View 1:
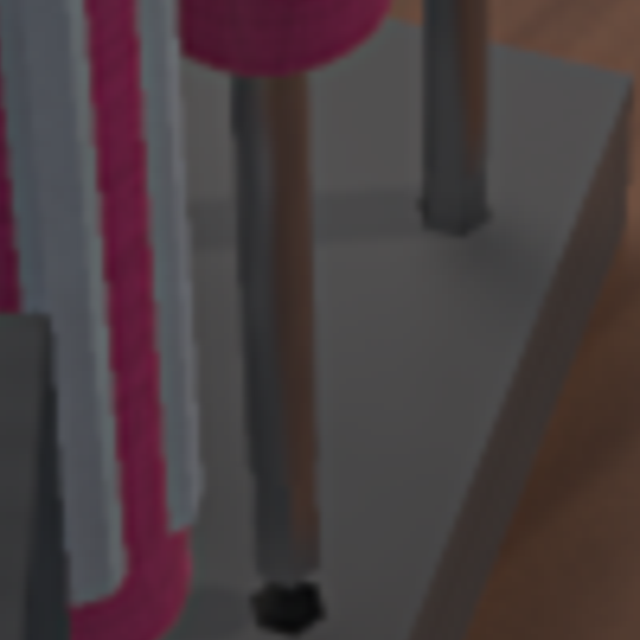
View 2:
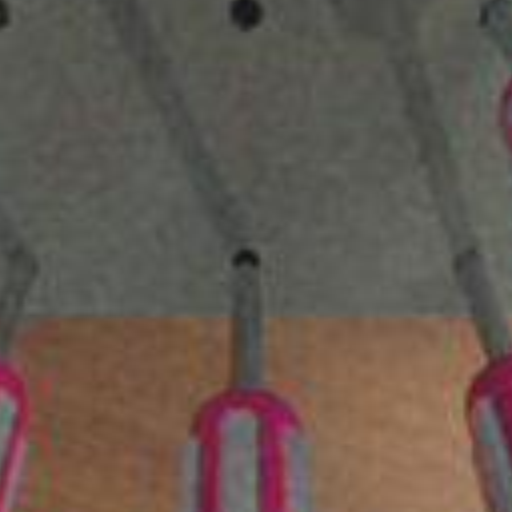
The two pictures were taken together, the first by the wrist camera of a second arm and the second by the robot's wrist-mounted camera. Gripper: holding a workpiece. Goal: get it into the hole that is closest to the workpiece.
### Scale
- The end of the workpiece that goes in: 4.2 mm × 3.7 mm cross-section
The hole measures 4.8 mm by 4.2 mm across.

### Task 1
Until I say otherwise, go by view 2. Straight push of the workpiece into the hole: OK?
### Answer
Yes. It's lined up and straight, so slide it straight in.
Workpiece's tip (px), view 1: (286, 562)
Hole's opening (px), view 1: (287, 606)
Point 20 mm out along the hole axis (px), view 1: (280, 394)
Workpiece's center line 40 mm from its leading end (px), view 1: (270, 106)
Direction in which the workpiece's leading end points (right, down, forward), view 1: [0.00, 0.64, 0.77]
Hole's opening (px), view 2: (245, 263)
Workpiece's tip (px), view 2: (245, 275)
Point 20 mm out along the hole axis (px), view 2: (246, 319)
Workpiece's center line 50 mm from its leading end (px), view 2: (245, 441)
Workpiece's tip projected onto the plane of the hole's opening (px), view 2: (245, 263)
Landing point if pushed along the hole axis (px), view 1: (287, 606)
